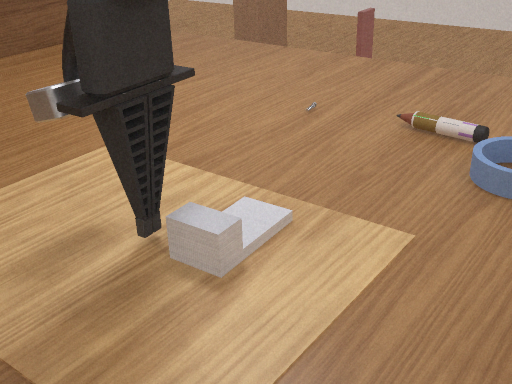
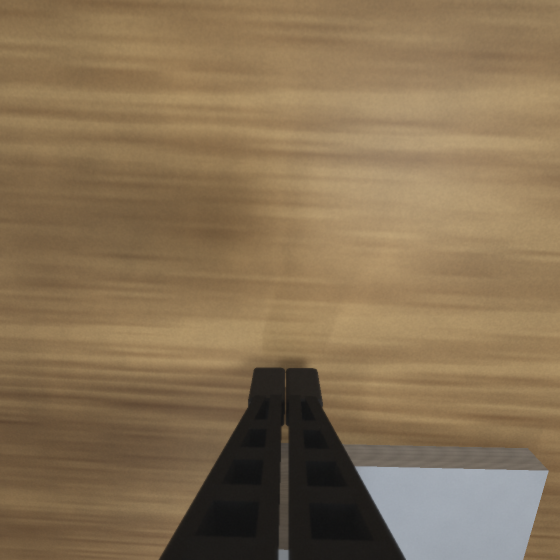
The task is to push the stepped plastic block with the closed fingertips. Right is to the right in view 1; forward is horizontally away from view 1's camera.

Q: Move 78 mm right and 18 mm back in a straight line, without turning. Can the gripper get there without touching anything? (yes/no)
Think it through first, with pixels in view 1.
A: Path of the gripper's tip: (149, 231) to (249, 241)
Height above the table: 7 mm to 7 mm
After 27 mm, a finger hits the stepped plastic block at (182, 206).
Answer: no
